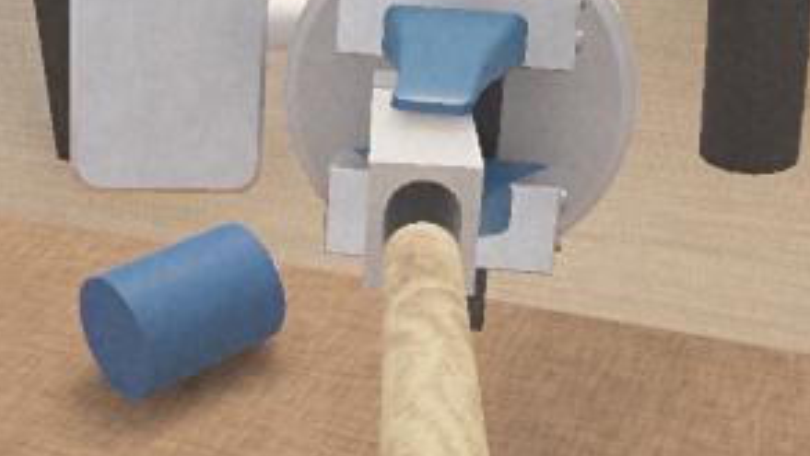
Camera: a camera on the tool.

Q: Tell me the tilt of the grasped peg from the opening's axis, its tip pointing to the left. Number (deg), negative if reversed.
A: 0
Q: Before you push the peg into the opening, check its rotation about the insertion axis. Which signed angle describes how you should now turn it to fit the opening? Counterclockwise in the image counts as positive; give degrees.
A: -3°
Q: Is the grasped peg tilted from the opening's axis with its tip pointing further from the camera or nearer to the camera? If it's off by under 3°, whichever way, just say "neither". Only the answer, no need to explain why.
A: neither
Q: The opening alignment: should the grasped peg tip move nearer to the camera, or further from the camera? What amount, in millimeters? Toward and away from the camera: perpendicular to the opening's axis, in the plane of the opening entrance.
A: Nearer, 1.9 mm
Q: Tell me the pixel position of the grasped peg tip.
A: (421, 271)
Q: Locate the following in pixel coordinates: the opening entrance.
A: (422, 229)
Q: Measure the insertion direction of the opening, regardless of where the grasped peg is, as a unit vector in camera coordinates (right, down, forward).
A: [0.01, -0.32, 0.95]
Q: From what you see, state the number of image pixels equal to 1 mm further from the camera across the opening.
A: 6.9
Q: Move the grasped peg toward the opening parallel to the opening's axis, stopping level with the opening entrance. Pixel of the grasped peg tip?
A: (419, 243)
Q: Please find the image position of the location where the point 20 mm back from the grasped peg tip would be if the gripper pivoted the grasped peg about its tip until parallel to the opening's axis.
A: (425, 336)
